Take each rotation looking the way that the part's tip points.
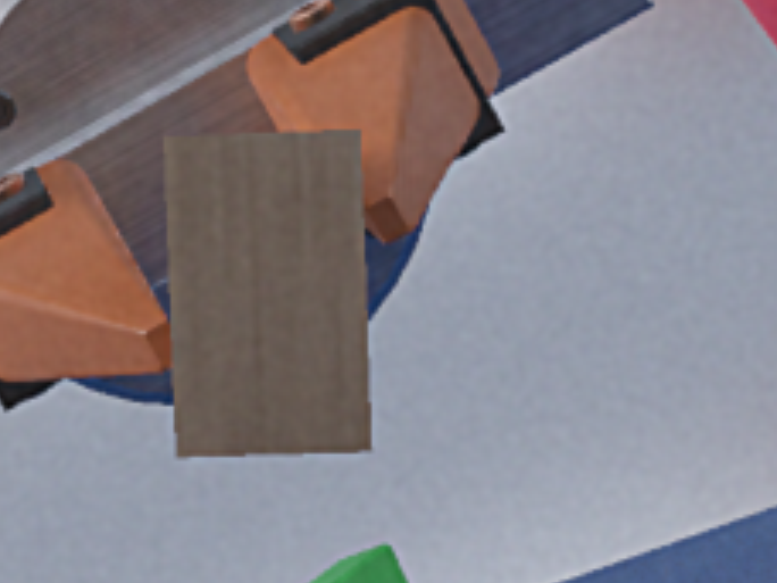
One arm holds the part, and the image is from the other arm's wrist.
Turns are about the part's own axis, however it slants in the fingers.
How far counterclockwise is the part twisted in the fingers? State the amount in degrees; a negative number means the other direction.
27
